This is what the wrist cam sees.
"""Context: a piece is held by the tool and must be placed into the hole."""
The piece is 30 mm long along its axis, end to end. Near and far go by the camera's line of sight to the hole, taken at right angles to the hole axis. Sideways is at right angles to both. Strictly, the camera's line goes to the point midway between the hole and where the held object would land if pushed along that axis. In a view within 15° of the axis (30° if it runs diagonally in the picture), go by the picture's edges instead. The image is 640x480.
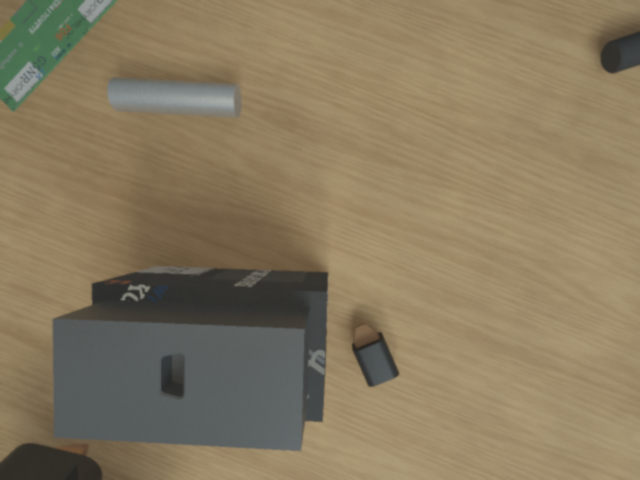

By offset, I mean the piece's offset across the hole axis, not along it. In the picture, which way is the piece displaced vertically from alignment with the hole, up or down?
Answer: Up

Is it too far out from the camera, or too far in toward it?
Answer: Too far out from the camera, 1.5 mm.

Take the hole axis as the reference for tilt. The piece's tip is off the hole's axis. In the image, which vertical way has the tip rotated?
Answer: Up

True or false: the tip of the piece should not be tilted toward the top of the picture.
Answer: True

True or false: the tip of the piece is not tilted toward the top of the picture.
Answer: False

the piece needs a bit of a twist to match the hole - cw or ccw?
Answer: ccw
